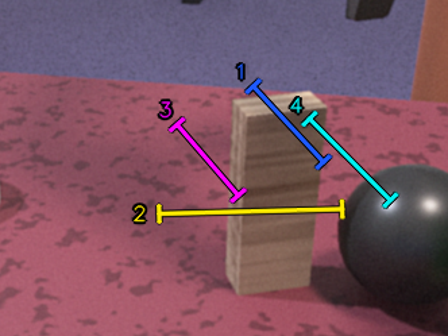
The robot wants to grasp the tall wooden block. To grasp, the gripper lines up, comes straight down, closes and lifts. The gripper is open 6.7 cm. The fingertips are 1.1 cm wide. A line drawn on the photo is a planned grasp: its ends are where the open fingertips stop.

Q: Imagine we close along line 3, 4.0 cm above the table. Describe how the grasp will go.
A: A finger hits the tall wooden block on the way in.
